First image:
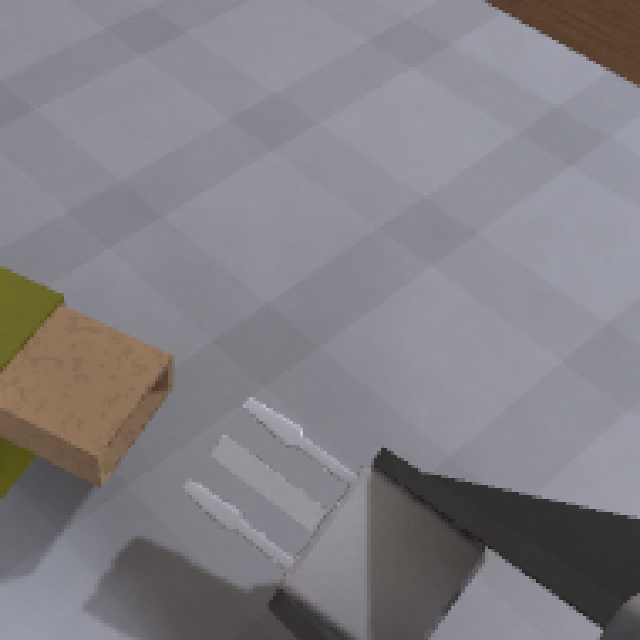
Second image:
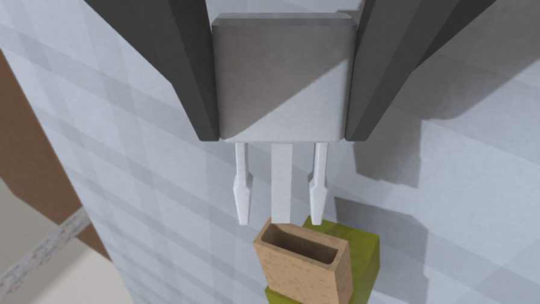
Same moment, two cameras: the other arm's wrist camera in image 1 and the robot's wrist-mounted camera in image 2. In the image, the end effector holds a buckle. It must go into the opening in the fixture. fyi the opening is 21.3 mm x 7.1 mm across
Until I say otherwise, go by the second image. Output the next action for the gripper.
Tilt the buckle's tail end 12 degrees left and 7 degrees toward the camera, pivoting on its tip. Turn it 31 degrees clockwise, as seen from its tail end. Move the buckle 3.0 mm right and 3.7 mm away from the camera. Then slide it straight in.
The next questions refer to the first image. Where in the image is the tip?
[217, 443]
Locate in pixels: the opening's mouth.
[137, 420]
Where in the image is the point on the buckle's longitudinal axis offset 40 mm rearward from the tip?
[422, 598]
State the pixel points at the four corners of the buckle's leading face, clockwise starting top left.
[249, 396], [252, 399], [186, 488], [181, 489]
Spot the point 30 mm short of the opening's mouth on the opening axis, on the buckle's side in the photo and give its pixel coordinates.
[295, 497]
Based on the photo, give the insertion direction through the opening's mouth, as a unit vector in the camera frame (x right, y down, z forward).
[-0.87, -0.39, 0.32]
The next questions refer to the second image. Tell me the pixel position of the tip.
[280, 215]
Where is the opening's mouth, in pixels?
[298, 241]
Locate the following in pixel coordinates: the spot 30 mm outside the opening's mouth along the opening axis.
[278, 154]
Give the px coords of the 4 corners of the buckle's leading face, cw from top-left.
[241, 207], [318, 207], [321, 224], [239, 224]
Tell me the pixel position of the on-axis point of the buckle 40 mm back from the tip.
[283, 37]
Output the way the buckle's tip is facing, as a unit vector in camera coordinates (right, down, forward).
[0.00, 0.88, 0.48]
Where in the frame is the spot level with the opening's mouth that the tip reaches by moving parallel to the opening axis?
[290, 256]
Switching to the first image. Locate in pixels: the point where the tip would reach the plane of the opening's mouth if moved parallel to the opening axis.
[136, 404]
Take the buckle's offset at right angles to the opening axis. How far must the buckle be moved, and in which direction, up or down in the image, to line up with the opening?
2.4 mm down
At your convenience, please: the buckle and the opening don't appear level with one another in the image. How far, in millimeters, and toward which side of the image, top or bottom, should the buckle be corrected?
Toward the bottom, 2.4 mm
